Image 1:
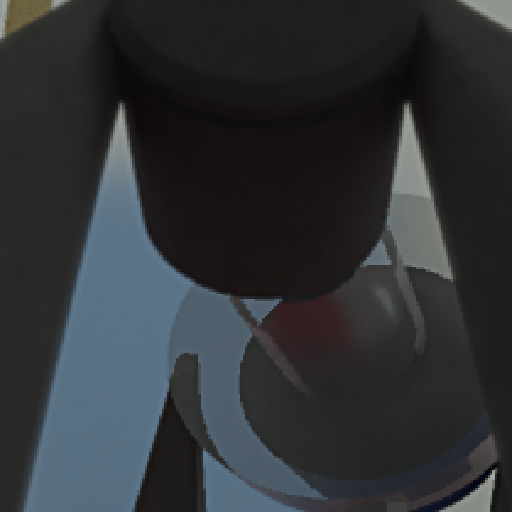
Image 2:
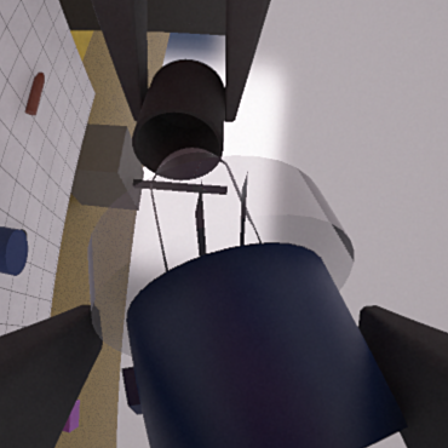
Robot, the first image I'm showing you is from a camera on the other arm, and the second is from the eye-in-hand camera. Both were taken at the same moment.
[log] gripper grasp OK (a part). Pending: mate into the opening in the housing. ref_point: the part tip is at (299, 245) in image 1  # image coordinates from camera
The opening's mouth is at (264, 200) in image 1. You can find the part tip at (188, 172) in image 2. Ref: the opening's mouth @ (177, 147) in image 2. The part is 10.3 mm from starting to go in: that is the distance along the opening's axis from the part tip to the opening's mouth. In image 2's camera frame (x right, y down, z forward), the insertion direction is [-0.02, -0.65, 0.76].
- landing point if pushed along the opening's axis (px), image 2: (191, 148)
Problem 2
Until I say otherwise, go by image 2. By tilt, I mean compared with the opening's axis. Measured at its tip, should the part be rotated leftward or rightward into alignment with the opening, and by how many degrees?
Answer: Rightward, 16°
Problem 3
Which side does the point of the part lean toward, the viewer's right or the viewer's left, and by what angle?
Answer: The viewer's left, 16°
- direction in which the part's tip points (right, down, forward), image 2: [-0.29, -0.62, 0.72]
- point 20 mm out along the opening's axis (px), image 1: (265, 286)
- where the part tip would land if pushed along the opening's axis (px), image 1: (301, 198)
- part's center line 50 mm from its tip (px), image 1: (376, 384)
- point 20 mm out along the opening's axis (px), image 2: (168, 197)
